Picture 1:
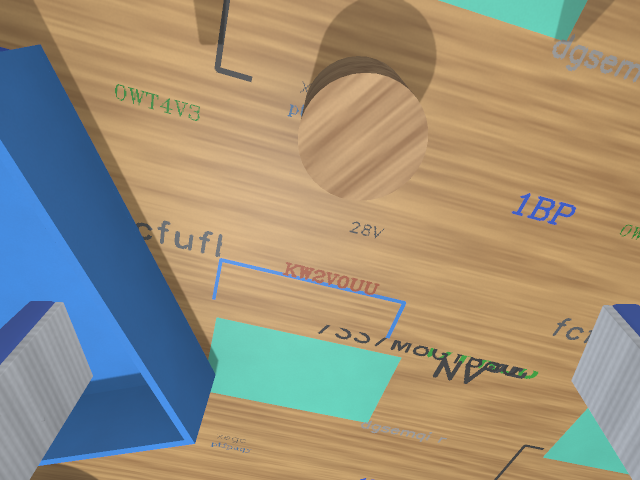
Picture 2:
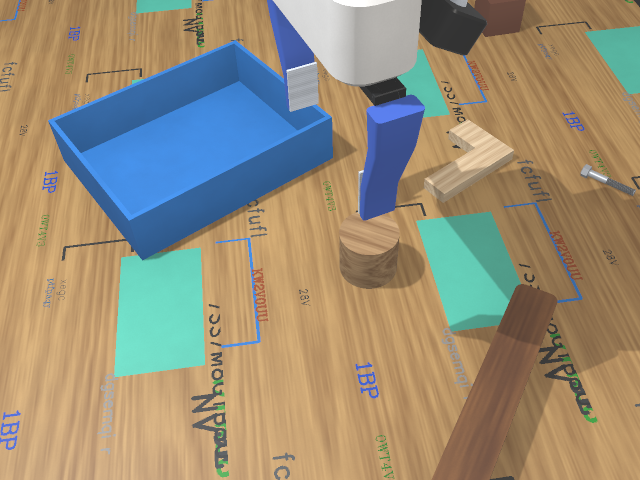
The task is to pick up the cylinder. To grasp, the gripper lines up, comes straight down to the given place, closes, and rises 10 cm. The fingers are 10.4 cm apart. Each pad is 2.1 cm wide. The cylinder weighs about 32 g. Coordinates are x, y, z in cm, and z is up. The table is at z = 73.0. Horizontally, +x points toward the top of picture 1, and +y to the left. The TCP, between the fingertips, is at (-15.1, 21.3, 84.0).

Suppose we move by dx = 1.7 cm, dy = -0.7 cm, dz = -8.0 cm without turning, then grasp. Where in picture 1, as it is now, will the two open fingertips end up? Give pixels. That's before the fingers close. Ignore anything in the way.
(201, 141) and (502, 140)

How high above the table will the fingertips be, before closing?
3.0 cm

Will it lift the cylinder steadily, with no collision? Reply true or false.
true
